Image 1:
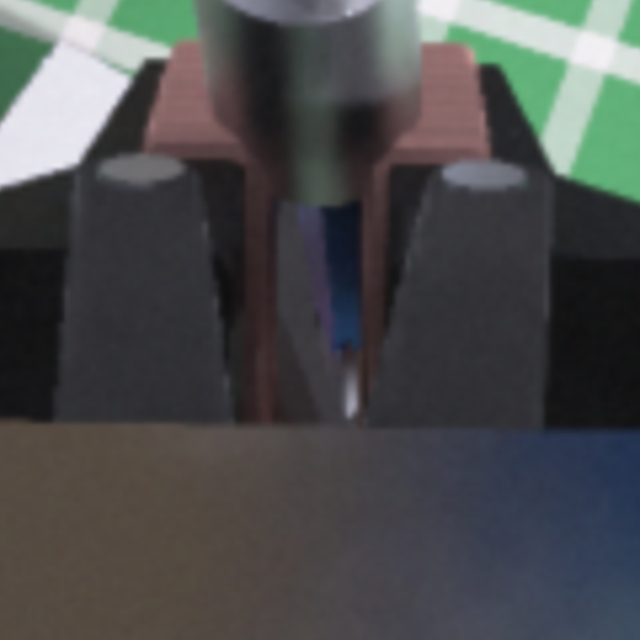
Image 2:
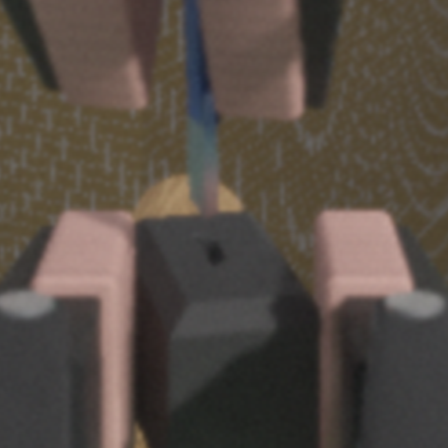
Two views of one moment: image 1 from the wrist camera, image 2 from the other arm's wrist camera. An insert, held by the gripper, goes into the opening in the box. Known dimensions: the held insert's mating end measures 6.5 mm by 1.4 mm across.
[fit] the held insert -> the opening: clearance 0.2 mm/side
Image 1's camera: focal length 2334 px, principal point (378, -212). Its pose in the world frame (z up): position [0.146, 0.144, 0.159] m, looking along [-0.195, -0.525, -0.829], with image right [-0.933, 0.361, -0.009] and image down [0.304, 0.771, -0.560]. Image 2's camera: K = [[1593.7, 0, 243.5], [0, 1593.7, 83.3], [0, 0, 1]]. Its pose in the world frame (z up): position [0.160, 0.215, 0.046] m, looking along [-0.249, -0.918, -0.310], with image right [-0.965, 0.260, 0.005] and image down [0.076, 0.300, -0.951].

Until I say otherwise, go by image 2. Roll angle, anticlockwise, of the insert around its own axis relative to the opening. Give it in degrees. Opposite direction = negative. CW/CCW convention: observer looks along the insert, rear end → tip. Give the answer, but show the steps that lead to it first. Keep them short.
Across its tip, its midline runs from (196, 208) to (212, 207)
Matched to the opening, that would run from (196, 208) to (212, 207)
So it's rolled about 0°
Answer: 0

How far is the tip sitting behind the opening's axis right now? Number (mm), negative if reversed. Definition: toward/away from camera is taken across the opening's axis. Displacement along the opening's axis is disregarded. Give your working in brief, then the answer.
Image 2: tip at (204, 207), opening at (212, 249)
Image 1: tip at (341, 379), opening at (336, 283)
Let g be the gap along the axis, d the offset away from image 2's camera, and s the offset to the right in image 2
s ≈ -0.8 mm
In image 2 it looks 3.7 mm out along the axis: 0.91 g + 0.41 d = 3.7
In image 1 it looks -7.0 mm out along the axis: 0.38 g + 0.92 d + 0.11 s = -7.0
Solving: g = 9.2 mm, d = -11.3 mm
Answer: -11.3

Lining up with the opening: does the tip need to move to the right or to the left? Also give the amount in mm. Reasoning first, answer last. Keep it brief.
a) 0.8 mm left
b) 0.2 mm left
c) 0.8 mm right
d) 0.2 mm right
Tip at (204, 207), opening at (212, 249)
Gap along the axis ≈ 9.0 mm
Pushed straight in, it lands at (202, 299)
Its miss has a component of 8.6 px to the left
Scale that way ≈ 10.57 px/mm
Offset = 8.6 / 10.57 = 0.8 mm
Answer: c

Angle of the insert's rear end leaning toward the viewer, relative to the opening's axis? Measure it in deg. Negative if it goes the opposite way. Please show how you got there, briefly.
If it were straight, the insert would be seen about 68° from end-on
It's seen about 73° from end-on
Its rear end leans 73 - 68 = 5° away from the viewer, so its tip points toward the viewer
Answer: -5
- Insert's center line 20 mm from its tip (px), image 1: (329, 249)
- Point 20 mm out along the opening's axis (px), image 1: (337, 179)
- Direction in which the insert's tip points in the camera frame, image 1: [0.03, 0.64, 0.77]
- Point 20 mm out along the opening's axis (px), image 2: (217, 54)
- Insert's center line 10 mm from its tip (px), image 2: (203, 99)
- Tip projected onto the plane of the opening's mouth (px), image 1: (341, 420)

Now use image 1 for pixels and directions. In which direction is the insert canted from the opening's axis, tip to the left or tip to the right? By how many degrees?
3° right

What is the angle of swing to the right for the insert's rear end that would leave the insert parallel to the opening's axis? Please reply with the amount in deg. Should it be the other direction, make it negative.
3
